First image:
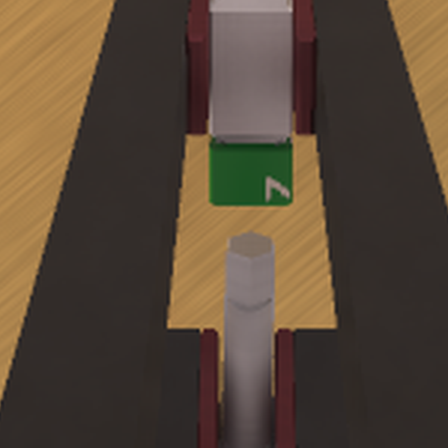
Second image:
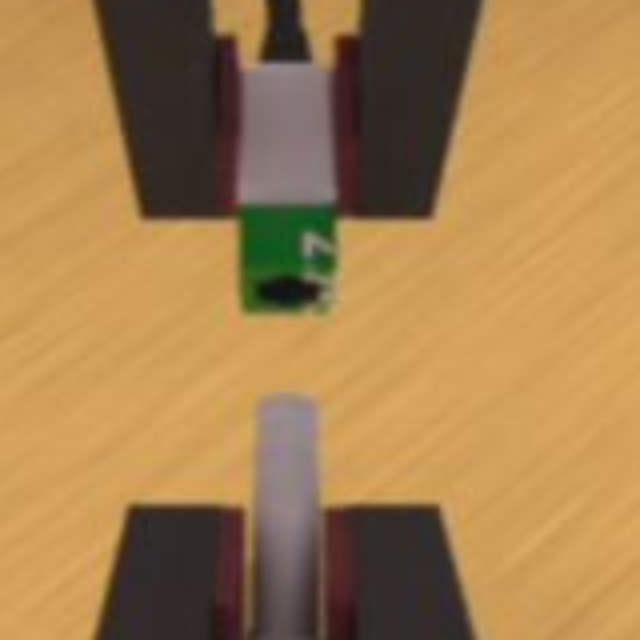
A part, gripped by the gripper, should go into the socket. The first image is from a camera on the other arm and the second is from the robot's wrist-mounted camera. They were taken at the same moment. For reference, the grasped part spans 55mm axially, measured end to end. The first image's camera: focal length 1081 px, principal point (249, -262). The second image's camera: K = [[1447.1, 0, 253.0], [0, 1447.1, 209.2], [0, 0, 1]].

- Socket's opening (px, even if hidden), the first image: (251, 185)
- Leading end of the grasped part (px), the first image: (250, 244)
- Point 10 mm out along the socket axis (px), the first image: (250, 268)
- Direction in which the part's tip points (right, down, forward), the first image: [0.02, -0.99, -0.10]
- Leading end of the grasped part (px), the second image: (287, 403)
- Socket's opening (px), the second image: (287, 291)
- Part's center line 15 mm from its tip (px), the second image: (285, 562)
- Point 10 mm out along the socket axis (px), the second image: (288, 389)
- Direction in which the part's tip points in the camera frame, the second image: [0.02, -0.87, 0.50]
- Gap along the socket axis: 9.6 mm
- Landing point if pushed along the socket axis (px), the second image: (286, 311)
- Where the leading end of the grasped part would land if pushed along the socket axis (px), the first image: (250, 167)
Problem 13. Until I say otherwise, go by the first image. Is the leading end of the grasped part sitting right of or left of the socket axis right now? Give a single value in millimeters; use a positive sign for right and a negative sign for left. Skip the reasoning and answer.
-0.1
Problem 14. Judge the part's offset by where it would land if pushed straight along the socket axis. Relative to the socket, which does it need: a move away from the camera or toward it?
toward
